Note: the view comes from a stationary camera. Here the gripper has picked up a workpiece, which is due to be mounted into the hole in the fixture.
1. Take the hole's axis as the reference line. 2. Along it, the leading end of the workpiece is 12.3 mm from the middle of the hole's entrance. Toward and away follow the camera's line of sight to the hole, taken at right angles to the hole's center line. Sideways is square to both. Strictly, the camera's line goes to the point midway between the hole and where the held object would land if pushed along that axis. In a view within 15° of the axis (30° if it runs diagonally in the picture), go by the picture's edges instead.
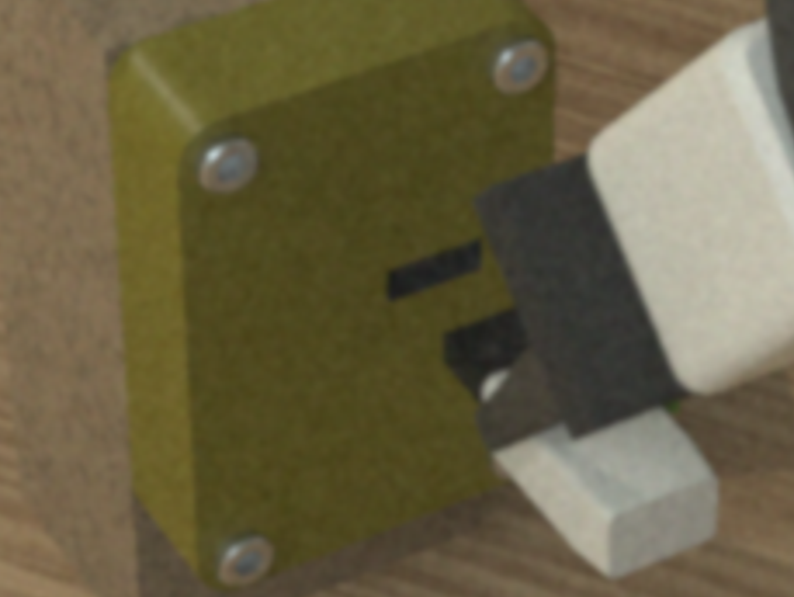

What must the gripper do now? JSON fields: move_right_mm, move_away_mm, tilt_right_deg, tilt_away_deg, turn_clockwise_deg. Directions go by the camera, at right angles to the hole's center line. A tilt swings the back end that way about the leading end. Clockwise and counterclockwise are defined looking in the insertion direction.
{"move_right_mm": 0.1, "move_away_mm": 0.0, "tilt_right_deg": 0, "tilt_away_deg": 0, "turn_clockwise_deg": 0}

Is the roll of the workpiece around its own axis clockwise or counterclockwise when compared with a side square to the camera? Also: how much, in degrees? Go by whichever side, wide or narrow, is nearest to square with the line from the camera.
30° clockwise

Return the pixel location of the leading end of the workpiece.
(487, 329)

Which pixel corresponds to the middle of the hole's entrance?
(435, 270)

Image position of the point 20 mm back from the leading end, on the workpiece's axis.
(577, 430)

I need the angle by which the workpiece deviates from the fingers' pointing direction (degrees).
50

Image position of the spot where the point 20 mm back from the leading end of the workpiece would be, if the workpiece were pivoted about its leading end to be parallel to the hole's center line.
(577, 430)

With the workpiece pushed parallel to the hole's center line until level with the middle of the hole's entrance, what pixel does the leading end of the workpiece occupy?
(434, 270)

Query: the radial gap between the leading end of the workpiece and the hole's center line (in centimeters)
0.01
